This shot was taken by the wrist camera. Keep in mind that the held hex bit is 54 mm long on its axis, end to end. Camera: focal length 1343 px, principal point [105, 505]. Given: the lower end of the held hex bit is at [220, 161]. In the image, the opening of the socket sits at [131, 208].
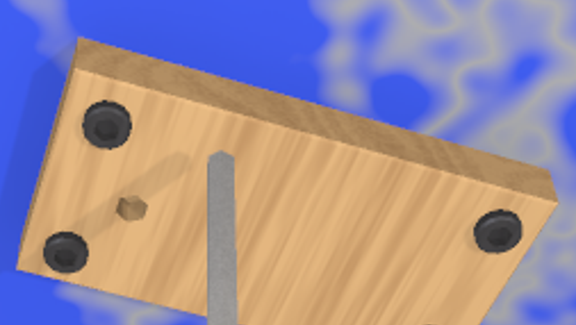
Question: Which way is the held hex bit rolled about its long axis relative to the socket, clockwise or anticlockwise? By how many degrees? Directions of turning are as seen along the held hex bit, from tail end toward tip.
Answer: 18° anticlockwise
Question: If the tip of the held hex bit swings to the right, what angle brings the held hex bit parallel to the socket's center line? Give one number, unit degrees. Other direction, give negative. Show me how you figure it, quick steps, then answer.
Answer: Tip at [220, 161]
20 mm back along its center line: [221, 269]
If it were straight, that would be at [221, 269]
The difference has a component of 0.0 px to the right
At about 9.37 px/mm, that's 0.0 / 9.37 = 0.0 mm
Its tail end leans asin(0.0 / 20) = 0° that way
Answer: 0
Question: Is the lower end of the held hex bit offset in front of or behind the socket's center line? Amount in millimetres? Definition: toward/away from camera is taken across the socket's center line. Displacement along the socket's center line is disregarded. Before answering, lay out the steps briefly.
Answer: Tip at [220, 161], socket at [131, 208]
Gap along the axis ≈ 6.0 mm
Pushed straight in, it lands at [220, 132]
Its miss has a component of 77.2 px toward the viewer
Scale that way ≈ 6.89 px/mm
Offset = 77.2 / 6.89 = 11.2 mm
Answer: 11.2 mm in front
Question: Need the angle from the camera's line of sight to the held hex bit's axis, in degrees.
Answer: 34
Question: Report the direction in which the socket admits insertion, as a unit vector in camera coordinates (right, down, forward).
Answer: [0.05, -0.75, 0.66]
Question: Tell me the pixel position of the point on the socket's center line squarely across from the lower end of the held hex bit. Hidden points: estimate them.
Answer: [129, 237]
